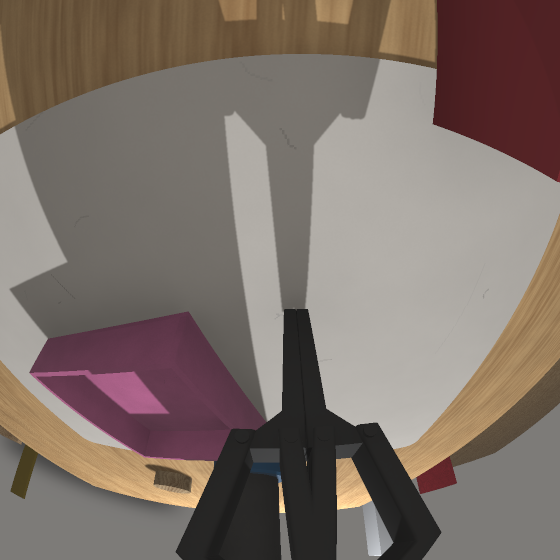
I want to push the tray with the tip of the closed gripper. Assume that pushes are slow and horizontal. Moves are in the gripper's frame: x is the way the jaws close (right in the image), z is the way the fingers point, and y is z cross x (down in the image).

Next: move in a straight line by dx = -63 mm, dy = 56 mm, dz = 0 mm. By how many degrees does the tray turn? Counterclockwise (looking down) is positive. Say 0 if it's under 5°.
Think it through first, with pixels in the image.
The push goes from (295, 322) to (189, 382).
In the image, it goes mostly left.
The center of mass is at (158, 402). Projected to the push's height, it's at (159, 398).
The push's line passes through the center of mass.
Pushing left, through the center of mass, slides it with almost no turn.
Answer: 0
